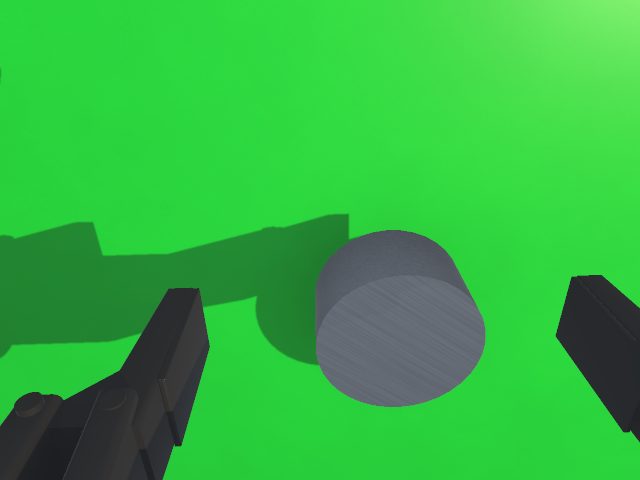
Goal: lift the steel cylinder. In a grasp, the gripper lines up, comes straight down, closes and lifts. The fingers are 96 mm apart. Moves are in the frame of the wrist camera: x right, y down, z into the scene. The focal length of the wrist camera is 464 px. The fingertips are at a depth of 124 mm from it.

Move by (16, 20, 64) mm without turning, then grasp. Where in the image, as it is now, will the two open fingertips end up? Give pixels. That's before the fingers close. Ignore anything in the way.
(282, 340) and (518, 333)

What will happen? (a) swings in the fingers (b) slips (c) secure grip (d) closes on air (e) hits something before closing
c

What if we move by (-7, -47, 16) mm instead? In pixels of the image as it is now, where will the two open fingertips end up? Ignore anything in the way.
(195, 155) and (513, 145)

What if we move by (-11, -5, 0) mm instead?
(163, 300) and (520, 289)

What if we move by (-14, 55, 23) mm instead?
(179, 477) and (481, 468)

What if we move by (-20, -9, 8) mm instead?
(142, 280) and (477, 269)
